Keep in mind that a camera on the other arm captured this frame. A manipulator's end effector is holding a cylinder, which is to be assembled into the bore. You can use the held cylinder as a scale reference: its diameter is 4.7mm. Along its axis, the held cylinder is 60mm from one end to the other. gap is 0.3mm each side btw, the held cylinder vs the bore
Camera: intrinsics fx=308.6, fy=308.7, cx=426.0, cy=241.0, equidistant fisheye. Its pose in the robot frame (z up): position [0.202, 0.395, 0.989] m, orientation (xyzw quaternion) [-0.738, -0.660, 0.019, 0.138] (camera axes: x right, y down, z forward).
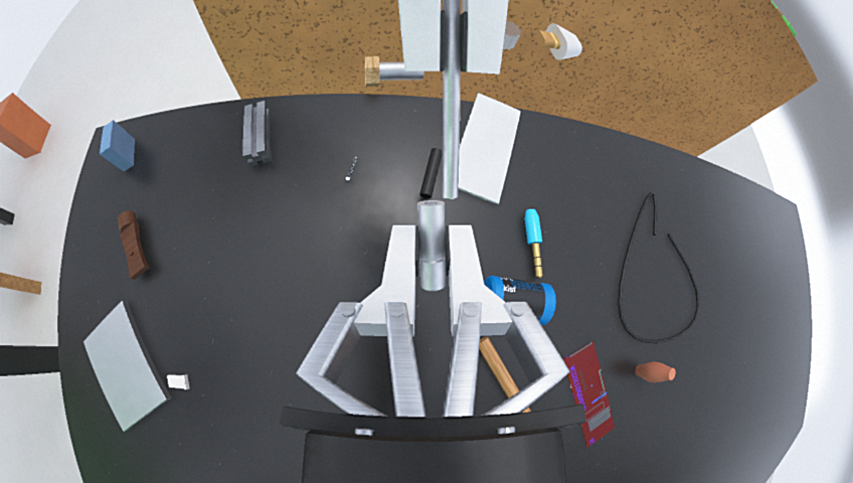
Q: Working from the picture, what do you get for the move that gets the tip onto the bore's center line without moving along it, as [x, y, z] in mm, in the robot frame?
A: [-15.0, 0.5, -24.2]

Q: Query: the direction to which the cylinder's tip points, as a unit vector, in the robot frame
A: [0.79, 0.00, -0.62]

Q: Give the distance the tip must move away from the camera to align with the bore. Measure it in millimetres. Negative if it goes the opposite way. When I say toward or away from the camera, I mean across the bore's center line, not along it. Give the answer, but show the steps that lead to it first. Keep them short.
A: Tip at [449, 197], bore at [431, 203]
Gap along the axis ≈ 7.6 mm
Pushed straight in, it lands at [449, 222]
Its miss has a component of 19.8 px nearer to the camera
Scale that way ≈ 0.71 px/mm
Offset = 19.8 / 0.71 = 27.9 mm
=> 27.9

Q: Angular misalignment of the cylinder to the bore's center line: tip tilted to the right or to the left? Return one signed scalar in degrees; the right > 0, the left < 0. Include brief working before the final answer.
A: Tip at [449, 197]
50 mm back along its center line: [451, 19]
If it were straight, that would be at [445, 25]
The difference has a component of 5.4 px to the right
At about 3.72 px/mm, that's 5.4 / 3.72 = 1.5 mm
Its back end leans asin(1.5 / 50) = 2° that way, so its tip points to the left
=> -2

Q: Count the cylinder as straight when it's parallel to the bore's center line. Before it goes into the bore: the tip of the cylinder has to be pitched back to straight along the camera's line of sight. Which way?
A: Toward the lens

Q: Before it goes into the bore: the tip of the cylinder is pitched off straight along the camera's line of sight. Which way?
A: Away from the lens
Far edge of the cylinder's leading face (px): [449, 195]
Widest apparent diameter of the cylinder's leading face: 13 px
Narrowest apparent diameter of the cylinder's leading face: 4 px
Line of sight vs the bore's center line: 78 deg
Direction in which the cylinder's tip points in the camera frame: [0.00, 0.90, 0.43]
